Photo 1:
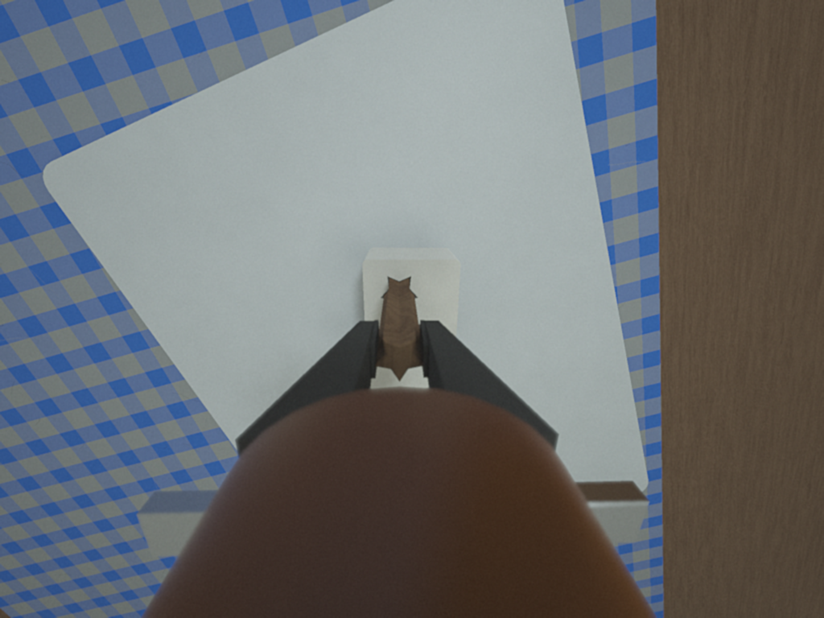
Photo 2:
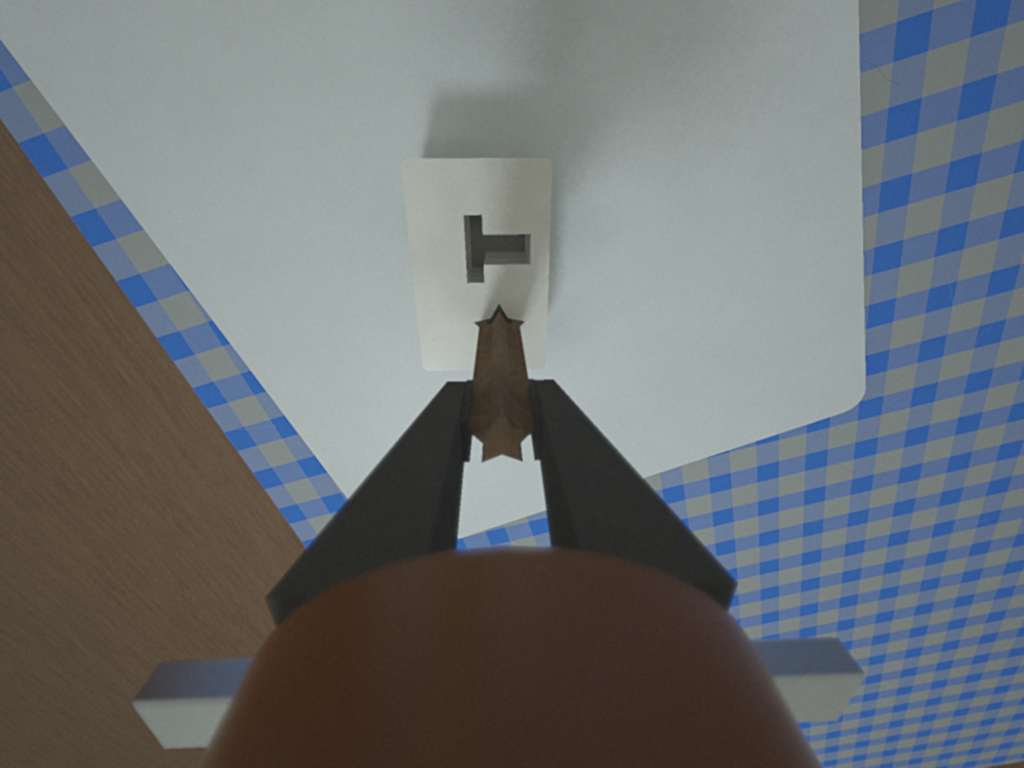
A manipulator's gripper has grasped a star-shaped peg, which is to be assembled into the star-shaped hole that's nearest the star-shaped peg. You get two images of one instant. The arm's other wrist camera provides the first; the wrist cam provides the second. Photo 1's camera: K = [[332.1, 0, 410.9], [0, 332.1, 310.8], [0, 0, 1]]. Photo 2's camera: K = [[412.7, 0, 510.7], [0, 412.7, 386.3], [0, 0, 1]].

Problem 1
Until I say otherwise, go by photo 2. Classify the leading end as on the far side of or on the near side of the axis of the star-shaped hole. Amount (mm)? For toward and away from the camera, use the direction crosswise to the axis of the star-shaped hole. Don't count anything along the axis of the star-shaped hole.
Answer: far side, 1.2 mm

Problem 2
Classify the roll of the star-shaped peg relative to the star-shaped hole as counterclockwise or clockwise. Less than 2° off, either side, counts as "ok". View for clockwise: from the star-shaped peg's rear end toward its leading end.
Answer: ok

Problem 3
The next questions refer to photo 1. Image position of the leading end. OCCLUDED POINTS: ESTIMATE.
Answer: (399, 290)

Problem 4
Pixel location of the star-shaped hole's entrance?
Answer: (399, 291)

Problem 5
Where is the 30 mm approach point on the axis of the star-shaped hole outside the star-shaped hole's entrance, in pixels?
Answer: (399, 306)

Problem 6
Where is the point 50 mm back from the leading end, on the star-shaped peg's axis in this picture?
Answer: (399, 316)

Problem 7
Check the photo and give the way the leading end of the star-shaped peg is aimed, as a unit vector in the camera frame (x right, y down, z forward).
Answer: [-0.04, -0.34, 0.94]

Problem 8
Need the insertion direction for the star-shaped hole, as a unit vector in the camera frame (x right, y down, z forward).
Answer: [-0.04, -0.34, 0.94]

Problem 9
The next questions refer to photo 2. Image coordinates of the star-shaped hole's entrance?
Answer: (499, 329)

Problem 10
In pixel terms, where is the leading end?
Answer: (499, 332)

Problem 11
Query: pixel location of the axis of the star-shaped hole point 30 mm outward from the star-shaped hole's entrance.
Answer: (499, 350)

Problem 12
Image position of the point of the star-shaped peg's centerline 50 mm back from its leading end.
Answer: (500, 372)

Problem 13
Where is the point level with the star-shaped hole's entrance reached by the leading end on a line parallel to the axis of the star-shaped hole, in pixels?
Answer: (499, 332)

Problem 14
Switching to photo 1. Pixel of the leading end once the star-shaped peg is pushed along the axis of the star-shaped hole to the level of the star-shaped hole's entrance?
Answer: (399, 290)

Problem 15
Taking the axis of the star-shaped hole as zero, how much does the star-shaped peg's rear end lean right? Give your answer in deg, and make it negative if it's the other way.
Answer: 0
